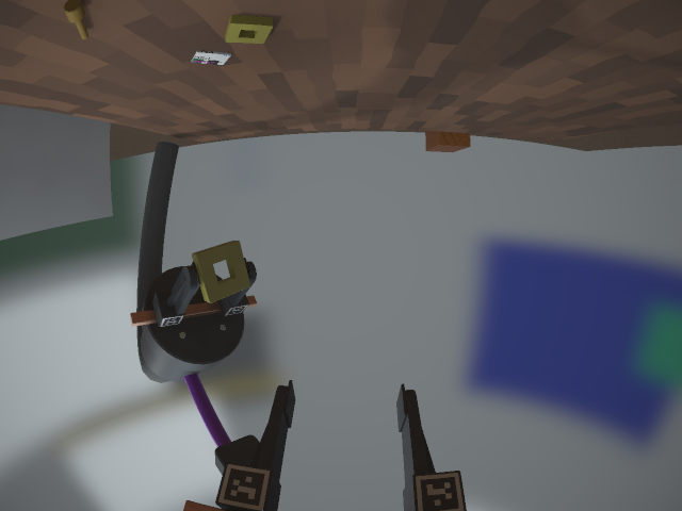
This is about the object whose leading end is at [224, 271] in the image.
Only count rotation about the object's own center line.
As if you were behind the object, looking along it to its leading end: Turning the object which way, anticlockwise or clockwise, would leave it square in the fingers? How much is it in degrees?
anticlockwise, 13 degrees
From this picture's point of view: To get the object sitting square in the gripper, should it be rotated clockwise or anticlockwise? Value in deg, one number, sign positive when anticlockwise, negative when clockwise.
-13
